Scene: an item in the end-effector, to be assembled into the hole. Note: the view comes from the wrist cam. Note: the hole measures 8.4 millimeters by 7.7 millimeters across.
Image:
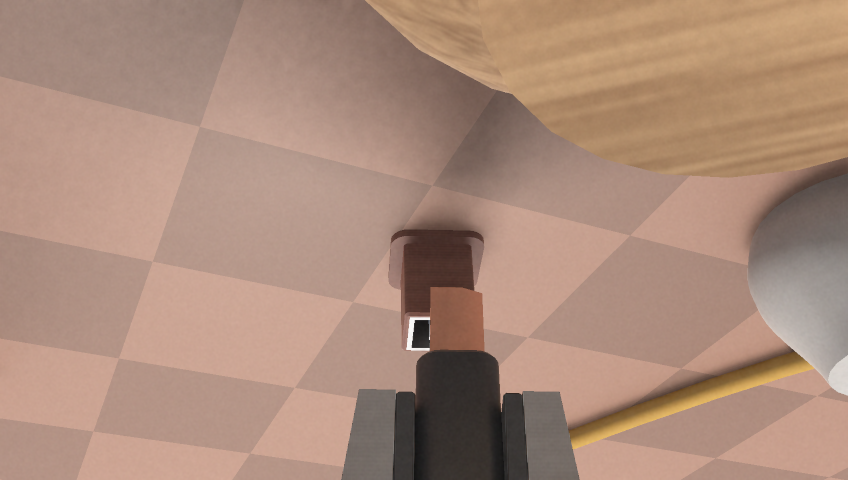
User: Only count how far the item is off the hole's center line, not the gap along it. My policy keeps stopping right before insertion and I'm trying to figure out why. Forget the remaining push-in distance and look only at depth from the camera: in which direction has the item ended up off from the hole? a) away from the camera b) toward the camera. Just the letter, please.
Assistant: b

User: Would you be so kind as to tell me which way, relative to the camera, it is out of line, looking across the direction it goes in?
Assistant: Toward the camera

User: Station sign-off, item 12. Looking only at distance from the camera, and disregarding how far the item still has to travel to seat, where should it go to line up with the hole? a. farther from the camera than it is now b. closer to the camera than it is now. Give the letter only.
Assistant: a

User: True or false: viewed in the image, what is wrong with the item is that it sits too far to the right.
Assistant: True

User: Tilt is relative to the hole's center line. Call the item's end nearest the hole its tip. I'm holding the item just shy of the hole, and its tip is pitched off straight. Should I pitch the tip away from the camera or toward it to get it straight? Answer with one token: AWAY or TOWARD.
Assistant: TOWARD

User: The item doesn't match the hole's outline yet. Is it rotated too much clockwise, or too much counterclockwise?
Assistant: It's rotated too much counterclockwise.

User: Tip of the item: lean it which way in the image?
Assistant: Left
